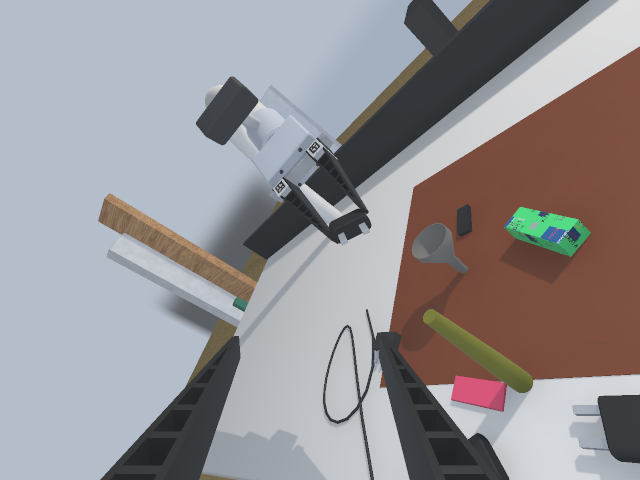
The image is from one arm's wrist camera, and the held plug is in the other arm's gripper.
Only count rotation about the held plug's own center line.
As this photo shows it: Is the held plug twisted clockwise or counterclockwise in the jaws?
Clockwise
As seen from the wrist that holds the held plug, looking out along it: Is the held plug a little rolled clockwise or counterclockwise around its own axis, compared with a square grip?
Counterclockwise
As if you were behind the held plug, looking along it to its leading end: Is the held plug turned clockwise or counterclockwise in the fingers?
Counterclockwise
